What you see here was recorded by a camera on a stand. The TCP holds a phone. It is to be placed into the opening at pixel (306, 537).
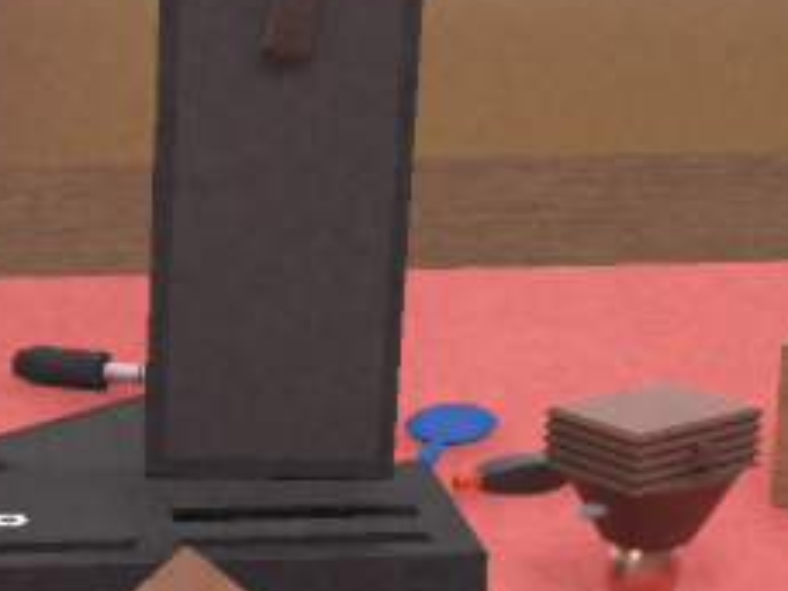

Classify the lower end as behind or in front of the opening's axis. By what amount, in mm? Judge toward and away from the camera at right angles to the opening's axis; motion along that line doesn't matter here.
Unclear from this view: somewhere between 1.0 mm behind and 11.0 mm behind. A closer look or another angle would help.
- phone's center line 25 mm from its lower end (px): (272, 365)
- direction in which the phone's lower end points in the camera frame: [-0.03, 0.97, 0.25]
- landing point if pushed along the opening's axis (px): (266, 529)
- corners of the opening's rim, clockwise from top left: (179, 535), (427, 528), (434, 540), (182, 547)
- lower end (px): (267, 475)

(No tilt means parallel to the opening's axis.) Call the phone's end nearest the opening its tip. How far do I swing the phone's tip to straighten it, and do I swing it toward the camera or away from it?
3°, away from the camera

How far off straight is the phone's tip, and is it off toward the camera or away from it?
3°, toward the camera

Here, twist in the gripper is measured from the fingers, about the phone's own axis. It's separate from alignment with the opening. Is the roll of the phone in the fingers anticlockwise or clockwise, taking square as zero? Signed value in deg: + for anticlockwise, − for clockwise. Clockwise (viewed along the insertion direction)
0
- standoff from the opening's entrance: 12.6 mm
